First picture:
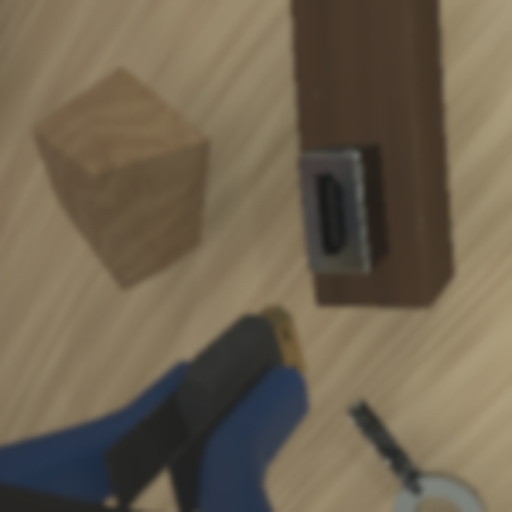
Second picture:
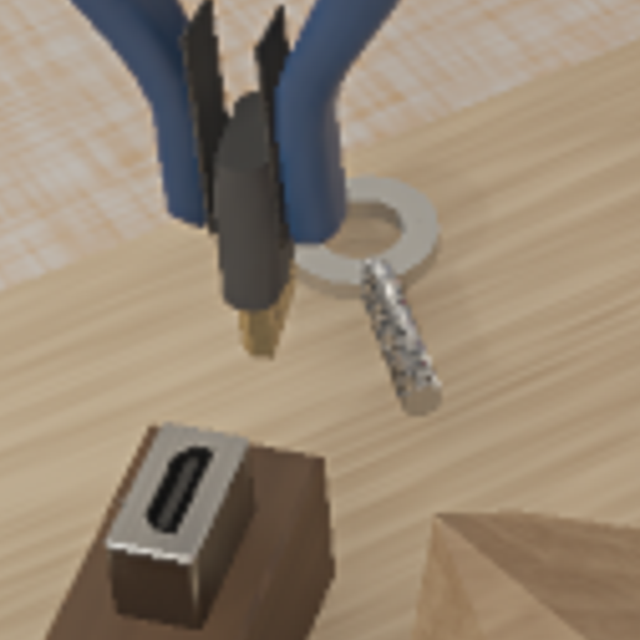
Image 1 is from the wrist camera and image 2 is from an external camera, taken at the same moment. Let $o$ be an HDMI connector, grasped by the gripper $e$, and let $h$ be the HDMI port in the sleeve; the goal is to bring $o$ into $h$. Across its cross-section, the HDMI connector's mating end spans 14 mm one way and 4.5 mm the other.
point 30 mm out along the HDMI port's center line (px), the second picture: (155, 309)
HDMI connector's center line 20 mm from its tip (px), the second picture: (256, 195)
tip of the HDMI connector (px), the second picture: (267, 320)
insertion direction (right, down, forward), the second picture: [0.04, 0.81, 0.58]
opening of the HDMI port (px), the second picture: (177, 488)
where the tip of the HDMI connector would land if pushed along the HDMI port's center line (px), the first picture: (312, 321)
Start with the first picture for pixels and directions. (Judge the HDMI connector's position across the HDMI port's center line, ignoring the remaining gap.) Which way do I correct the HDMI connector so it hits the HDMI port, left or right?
right
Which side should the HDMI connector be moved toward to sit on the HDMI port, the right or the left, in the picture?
right
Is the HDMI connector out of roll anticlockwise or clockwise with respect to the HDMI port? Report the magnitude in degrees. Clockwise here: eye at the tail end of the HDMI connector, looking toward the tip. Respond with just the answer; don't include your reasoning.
6.9° anticlockwise
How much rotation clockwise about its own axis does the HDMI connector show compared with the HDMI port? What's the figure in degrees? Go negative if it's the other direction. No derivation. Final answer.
-6.9
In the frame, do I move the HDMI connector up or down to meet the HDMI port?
up
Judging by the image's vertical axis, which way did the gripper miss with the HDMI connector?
Down
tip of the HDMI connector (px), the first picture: (288, 343)
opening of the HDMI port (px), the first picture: (331, 214)
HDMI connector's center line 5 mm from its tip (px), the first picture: (276, 355)
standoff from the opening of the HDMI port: 11.1 mm
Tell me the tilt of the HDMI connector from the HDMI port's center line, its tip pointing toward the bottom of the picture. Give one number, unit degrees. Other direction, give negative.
-2.5
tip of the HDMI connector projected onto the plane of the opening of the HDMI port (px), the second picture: (274, 385)
